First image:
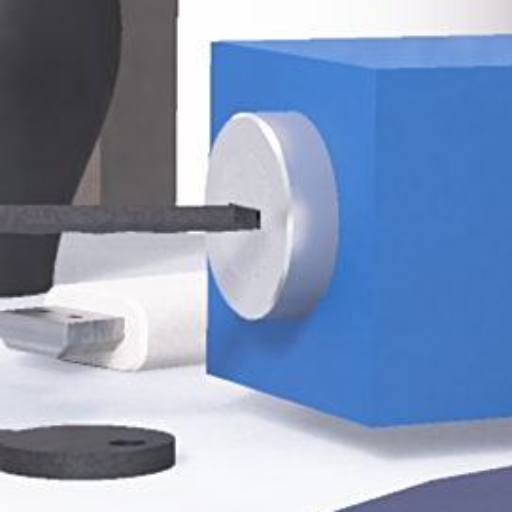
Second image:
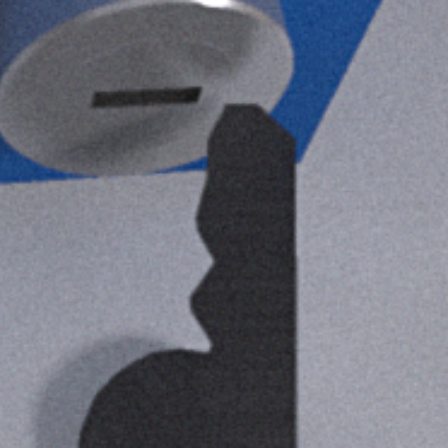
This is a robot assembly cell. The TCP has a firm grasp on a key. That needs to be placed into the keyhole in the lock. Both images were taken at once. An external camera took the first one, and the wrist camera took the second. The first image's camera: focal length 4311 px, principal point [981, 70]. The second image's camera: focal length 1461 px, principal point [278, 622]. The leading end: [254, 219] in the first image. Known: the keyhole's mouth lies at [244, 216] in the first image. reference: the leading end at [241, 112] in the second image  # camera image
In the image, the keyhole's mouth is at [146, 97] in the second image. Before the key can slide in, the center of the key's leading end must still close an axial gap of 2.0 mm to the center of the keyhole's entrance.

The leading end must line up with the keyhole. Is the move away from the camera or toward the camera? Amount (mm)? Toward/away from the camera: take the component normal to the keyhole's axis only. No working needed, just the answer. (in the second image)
toward, 2.0 mm
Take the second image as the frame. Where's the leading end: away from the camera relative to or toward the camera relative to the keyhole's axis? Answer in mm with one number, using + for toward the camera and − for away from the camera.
-2.0
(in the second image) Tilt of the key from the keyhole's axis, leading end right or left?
right
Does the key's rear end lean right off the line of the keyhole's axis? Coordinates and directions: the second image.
no
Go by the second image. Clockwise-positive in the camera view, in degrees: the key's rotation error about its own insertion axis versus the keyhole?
-15°
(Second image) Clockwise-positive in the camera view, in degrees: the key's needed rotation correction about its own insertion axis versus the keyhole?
15°
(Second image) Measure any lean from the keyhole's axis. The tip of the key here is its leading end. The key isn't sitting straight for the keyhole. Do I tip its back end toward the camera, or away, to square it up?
Away
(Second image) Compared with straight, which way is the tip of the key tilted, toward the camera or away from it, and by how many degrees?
Away from the camera, 5°
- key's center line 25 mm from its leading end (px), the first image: [20, 220]
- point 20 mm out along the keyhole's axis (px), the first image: [72, 223]
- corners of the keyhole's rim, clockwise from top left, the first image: [228, 202], [261, 210], [260, 230], [228, 221]
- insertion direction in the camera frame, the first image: [0.83, -0.02, 0.56]
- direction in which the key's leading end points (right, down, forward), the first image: [0.94, 0.01, 0.35]
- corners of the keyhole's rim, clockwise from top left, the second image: [94, 91], [203, 85], [197, 102], [89, 108]
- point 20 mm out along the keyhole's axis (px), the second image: [205, 340]
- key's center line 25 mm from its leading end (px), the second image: [239, 414]
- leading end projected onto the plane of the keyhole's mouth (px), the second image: [236, 89]
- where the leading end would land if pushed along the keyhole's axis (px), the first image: [271, 218]
